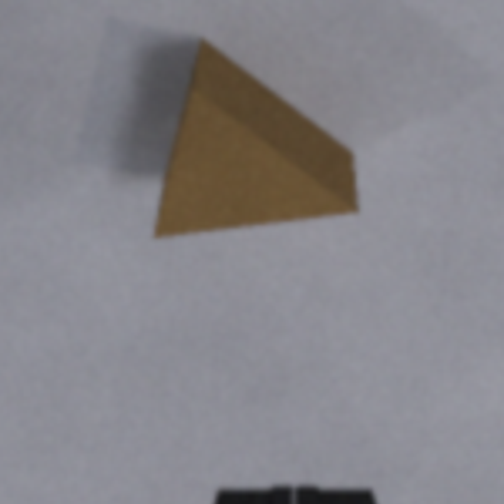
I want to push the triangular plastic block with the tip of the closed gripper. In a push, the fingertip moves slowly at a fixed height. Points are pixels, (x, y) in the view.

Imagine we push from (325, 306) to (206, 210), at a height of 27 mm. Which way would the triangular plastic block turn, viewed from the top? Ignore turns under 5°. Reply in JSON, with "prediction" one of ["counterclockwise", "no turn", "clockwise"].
{"prediction": "clockwise"}
